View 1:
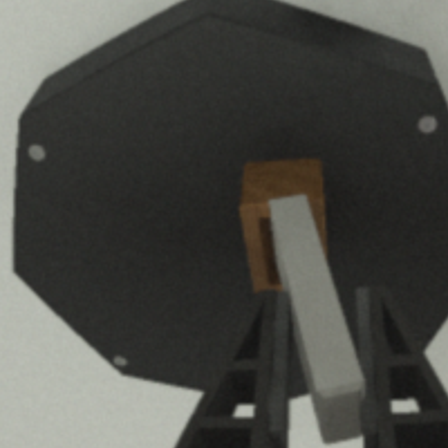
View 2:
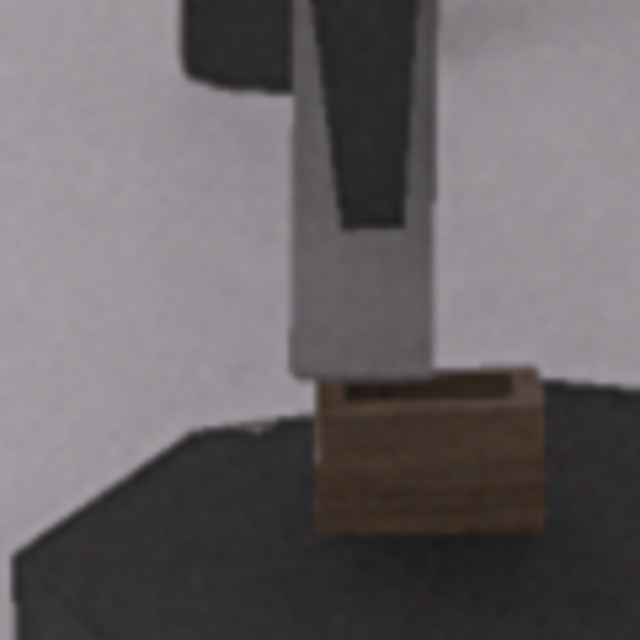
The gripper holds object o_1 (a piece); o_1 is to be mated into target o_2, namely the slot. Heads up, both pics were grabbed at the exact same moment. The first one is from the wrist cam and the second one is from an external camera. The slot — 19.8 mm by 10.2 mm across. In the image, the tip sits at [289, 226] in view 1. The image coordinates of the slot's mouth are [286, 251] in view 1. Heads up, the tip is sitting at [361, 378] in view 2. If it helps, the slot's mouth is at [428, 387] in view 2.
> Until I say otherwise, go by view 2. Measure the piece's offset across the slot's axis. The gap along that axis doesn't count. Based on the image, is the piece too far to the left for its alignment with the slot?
Yes
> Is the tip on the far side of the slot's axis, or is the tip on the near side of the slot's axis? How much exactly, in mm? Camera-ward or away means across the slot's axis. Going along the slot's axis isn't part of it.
Far side, 1.3 mm
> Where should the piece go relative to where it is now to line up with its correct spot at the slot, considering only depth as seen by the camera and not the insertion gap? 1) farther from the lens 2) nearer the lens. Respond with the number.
2
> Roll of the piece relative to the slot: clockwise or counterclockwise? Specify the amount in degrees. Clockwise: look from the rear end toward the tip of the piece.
Clockwise, 0.3°
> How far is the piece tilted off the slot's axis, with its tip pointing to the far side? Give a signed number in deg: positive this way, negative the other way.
-10.0
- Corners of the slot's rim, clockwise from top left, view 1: [257, 217], [307, 214], [313, 282], [268, 285]
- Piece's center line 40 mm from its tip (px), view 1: [334, 386]
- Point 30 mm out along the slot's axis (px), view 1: [287, 364]
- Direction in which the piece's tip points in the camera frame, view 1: [-0.28, -0.64, 0.71]
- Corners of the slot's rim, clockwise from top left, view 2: [344, 376], [511, 373], [514, 398], [344, 402]
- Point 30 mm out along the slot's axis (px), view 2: [424, 139]
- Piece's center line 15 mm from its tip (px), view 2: [362, 251]
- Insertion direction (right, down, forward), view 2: [0.02, 0.97, 0.25]
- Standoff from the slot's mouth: 0.9 mm
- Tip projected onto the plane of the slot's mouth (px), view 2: [361, 385]
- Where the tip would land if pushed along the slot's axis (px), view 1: [289, 223]
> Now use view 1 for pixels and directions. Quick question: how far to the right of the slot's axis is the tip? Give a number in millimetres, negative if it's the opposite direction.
0.6
